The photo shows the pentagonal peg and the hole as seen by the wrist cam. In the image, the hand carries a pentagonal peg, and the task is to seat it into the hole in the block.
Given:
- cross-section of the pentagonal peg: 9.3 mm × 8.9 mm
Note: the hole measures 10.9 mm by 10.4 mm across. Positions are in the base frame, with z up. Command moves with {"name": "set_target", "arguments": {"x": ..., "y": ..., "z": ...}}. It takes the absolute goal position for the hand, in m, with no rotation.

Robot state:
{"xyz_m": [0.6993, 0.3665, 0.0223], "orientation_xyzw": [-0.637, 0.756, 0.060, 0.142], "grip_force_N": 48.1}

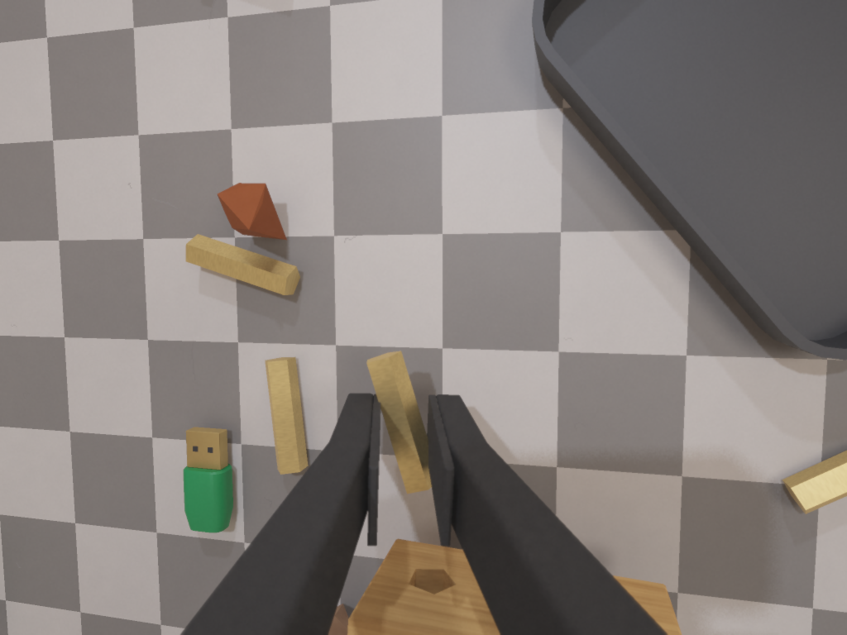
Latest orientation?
[-0.637, 0.756, 0.060, 0.142]
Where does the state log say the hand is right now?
[0.6993, 0.3665, 0.0223]
